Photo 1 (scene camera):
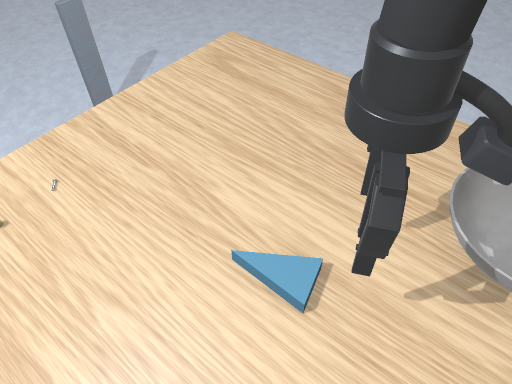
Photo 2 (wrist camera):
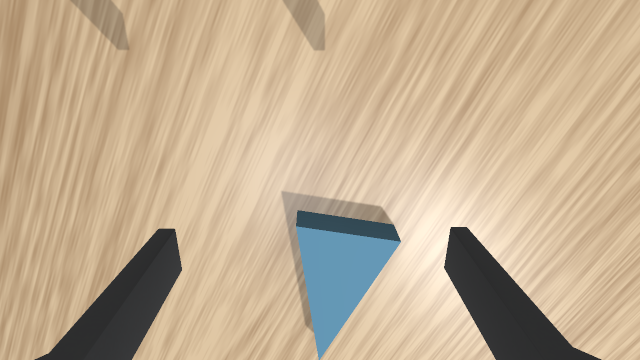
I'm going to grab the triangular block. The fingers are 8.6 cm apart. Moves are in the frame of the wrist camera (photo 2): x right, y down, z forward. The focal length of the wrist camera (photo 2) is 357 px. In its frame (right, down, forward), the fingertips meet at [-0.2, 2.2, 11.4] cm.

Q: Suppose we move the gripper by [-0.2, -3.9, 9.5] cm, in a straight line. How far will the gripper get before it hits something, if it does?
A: About 9.3 cm

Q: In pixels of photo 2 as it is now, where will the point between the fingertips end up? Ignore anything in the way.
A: [313, 152]

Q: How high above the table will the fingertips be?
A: -1.0 cm

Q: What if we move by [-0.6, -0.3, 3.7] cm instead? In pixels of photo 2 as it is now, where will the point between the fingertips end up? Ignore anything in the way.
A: [301, 224]

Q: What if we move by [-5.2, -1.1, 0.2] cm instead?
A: [154, 215]

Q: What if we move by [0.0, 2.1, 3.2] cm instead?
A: [315, 285]

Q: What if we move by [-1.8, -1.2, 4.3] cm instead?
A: [273, 203]

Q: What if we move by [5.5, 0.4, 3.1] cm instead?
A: [449, 244]

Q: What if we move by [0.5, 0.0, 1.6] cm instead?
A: [328, 240]
